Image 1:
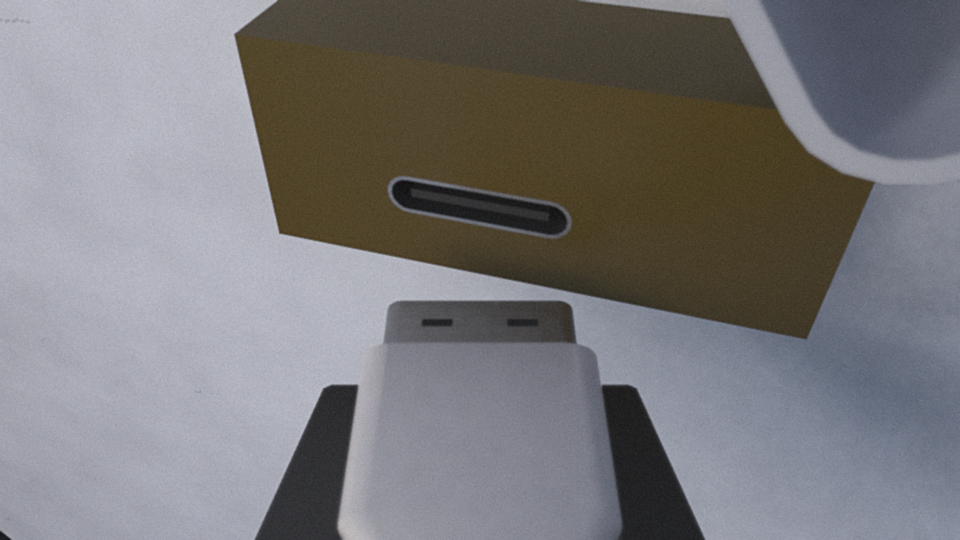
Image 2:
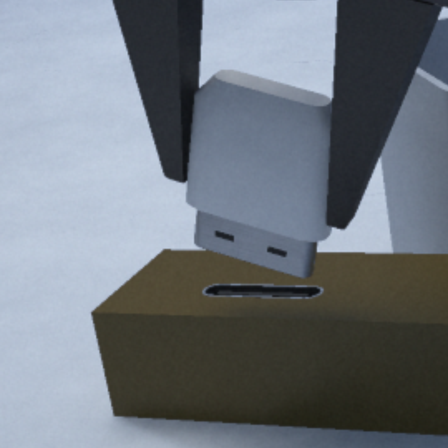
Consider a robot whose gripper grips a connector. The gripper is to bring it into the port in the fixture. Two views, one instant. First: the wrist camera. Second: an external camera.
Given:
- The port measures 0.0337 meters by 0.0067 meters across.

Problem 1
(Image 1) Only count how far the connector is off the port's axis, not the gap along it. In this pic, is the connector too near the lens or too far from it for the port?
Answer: Too far
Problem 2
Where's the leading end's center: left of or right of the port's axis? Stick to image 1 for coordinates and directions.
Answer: Right
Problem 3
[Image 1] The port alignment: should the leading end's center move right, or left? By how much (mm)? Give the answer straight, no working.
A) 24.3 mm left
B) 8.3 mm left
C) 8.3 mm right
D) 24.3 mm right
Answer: B
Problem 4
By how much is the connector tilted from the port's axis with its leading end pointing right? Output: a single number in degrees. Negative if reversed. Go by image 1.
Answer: -16
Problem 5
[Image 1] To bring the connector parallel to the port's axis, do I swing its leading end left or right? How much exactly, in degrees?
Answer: Right, 16 deg
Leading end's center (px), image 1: (480, 311)
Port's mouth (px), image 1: (477, 207)
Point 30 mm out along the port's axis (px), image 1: (421, 318)
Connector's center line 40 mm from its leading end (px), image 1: (480, 520)
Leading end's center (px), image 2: (253, 257)
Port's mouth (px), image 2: (262, 291)
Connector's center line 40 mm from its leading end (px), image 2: (269, 116)
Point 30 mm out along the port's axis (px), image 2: (244, 186)
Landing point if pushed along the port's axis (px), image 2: (262, 309)
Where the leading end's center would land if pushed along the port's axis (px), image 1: (501, 259)
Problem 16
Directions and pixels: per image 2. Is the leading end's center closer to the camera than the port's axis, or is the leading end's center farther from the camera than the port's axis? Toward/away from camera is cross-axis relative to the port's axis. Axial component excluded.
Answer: Closer
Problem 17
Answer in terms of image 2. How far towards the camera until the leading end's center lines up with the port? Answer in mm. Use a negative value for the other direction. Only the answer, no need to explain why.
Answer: -12.5
